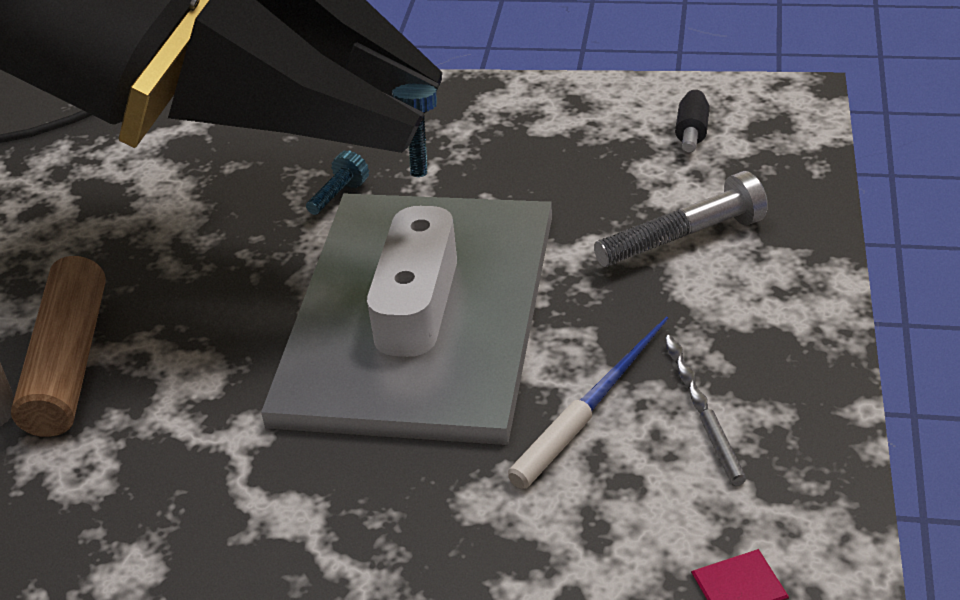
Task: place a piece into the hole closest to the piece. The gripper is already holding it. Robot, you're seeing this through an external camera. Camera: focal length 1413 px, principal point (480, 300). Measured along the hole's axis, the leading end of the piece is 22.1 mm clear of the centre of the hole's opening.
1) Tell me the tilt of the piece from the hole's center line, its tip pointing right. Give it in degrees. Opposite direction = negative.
-4
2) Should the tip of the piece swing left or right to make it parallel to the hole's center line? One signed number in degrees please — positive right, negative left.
+4
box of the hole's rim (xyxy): [410, 219, 430, 231]
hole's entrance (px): (420, 225)
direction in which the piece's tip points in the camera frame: [0.03, 0.87, 0.49]
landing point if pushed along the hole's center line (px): (425, 225)
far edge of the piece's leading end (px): (418, 170)
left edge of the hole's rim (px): (410, 226)
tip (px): (418, 173)
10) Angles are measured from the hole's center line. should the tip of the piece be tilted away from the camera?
yes
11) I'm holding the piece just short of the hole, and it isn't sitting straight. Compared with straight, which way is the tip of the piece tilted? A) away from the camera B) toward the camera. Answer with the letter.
B
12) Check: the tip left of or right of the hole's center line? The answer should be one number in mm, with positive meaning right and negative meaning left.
+1.7
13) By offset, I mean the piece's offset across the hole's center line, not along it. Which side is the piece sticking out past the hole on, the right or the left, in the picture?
right
